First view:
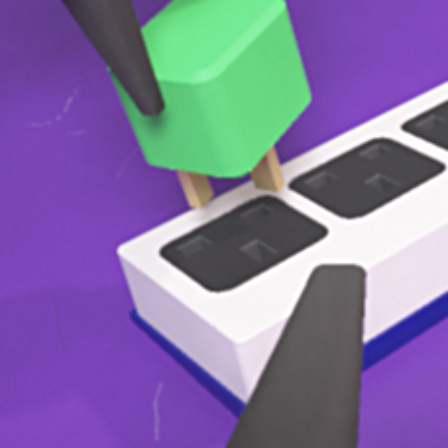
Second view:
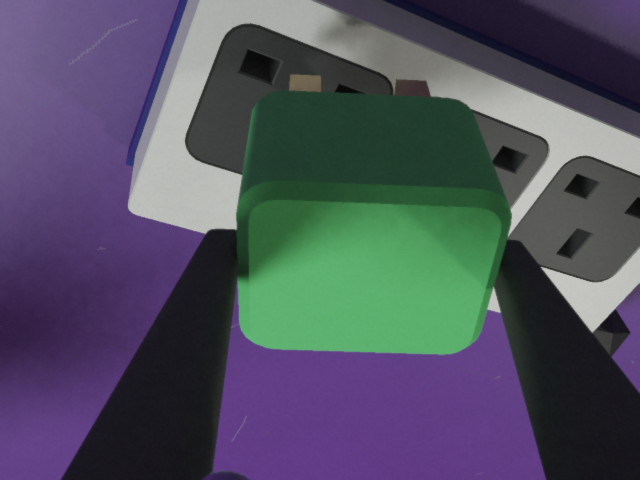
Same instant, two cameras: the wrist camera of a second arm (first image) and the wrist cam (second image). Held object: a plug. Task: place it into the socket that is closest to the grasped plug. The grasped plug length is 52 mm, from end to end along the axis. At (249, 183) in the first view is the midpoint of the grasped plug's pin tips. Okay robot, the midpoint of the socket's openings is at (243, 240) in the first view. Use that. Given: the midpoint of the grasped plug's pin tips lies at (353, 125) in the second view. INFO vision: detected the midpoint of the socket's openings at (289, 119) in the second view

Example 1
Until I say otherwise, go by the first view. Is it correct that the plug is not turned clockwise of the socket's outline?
Yes
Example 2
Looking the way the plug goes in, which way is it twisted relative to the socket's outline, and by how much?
Counterclockwise, 22°
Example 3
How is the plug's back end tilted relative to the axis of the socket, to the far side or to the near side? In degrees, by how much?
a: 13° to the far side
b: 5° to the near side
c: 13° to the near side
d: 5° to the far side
b
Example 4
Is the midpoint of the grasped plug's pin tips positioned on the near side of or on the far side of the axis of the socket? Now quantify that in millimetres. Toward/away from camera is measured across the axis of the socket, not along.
far side, 12.5 mm
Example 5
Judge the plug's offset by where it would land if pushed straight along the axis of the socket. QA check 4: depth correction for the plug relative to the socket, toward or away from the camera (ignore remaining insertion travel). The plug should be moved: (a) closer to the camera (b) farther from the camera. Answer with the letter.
a
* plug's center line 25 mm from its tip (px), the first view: (224, 113)
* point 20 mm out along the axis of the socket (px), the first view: (229, 181)
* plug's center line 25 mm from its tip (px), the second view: (359, 189)
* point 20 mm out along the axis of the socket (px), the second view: (298, 165)
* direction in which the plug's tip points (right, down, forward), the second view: [0.00, -0.62, 0.79]
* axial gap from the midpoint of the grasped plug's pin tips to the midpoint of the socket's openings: 10.9 mm
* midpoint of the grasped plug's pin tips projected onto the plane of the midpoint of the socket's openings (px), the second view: (345, 102)
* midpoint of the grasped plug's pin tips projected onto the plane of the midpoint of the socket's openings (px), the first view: (256, 214)
